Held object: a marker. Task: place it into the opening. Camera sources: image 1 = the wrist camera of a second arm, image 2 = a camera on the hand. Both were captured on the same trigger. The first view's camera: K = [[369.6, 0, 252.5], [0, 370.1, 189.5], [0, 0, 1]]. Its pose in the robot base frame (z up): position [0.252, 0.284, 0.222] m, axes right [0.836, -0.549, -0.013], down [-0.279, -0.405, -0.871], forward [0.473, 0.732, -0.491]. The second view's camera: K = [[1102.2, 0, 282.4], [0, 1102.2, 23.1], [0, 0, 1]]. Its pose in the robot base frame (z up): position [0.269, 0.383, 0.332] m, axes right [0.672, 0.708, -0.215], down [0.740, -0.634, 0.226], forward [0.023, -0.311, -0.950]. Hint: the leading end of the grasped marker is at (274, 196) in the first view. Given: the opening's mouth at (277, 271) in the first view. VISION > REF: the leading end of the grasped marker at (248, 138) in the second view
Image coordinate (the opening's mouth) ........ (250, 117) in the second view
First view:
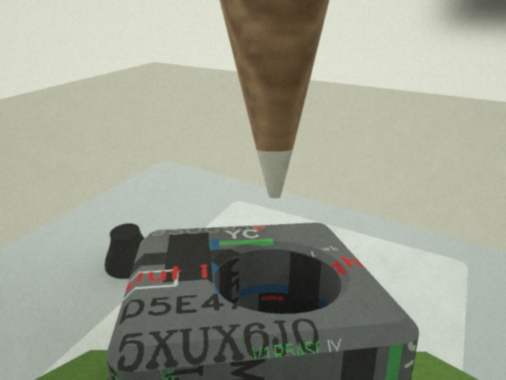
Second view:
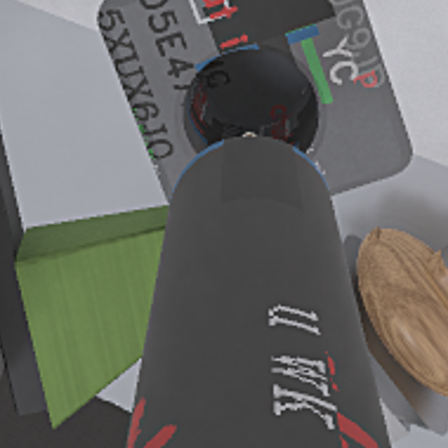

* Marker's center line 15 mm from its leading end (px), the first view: (274, 94)
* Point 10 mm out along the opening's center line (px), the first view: (279, 212)
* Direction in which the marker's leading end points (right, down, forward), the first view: [0.02, 0.97, 0.25]
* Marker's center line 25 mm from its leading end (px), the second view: (250, 201)
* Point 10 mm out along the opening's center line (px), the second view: (248, 139)
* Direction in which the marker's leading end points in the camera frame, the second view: [-0.04, -0.18, 0.98]
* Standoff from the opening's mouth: 12.4 mm
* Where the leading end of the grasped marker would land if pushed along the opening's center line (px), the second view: (251, 111)
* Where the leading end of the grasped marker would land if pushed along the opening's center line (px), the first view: (272, 270)

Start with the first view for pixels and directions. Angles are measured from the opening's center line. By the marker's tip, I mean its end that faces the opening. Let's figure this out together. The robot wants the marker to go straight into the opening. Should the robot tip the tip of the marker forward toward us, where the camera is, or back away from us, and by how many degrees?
Back away from us, 2 degrees.

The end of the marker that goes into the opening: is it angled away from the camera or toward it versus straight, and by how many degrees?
Toward the camera, 2°

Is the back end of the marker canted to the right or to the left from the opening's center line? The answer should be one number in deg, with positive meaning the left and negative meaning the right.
2

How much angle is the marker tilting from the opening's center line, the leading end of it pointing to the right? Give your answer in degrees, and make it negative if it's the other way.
2

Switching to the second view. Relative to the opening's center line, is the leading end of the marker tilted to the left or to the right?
Left

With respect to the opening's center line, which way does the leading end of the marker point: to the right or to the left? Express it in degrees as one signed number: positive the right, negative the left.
-2
